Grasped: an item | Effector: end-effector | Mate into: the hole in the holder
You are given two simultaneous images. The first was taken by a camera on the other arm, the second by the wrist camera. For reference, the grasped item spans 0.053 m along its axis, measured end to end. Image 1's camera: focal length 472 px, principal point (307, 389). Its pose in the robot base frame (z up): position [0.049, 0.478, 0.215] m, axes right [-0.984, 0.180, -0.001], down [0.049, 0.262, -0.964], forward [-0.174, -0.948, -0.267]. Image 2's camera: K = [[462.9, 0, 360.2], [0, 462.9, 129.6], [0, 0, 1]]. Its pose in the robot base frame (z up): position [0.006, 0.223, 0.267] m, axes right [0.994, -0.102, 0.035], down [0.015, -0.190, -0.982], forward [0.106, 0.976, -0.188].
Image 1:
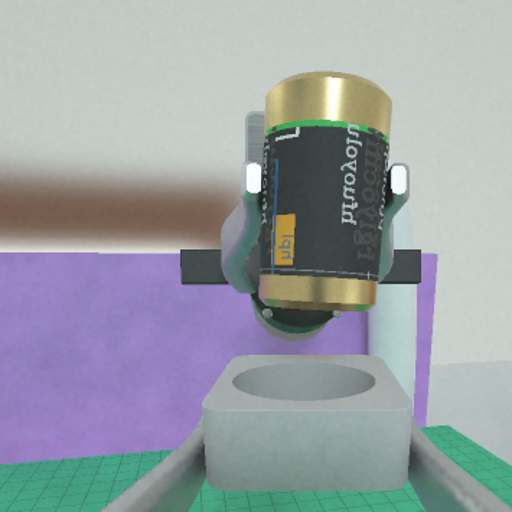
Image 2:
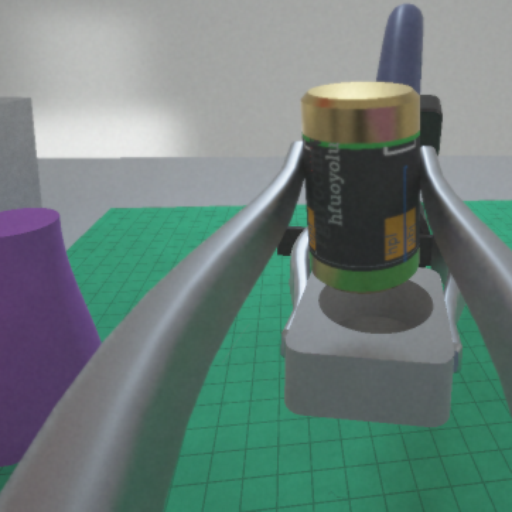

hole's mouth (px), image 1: (304, 379)
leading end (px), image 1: (316, 308)
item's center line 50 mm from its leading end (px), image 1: (328, 108)
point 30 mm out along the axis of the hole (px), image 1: (304, 260)
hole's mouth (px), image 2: (375, 299)
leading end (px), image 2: (364, 266)
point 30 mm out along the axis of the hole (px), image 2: (379, 211)
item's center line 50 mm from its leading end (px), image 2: (360, 99)
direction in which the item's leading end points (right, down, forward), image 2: [0.02, 0.97, 0.24]
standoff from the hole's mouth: 17.1 mm
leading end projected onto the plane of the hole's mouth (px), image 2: (362, 319)
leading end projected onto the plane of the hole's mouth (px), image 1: (316, 368)
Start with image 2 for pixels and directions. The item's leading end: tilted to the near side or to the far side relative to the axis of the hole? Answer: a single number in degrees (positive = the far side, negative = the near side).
5
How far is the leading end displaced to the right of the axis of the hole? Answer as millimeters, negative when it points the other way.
-3.9
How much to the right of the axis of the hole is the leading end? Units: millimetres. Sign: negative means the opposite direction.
-3.9
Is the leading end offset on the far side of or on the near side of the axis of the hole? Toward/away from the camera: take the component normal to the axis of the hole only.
near side
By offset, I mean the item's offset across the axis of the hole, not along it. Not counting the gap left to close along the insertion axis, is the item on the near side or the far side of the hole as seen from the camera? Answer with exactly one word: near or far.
near
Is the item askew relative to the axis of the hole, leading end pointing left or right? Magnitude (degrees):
right, 3°
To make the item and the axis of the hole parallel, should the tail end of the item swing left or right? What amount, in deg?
right, 3°
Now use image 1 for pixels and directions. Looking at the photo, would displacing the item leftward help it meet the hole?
Yes
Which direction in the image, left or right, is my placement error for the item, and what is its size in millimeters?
Right, 3.4 mm
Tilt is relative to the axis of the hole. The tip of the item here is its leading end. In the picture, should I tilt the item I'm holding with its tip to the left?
No
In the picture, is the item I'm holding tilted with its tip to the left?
Yes
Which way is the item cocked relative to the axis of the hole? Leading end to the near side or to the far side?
near side
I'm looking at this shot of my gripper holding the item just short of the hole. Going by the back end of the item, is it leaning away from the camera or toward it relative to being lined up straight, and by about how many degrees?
Away from the camera, 5°
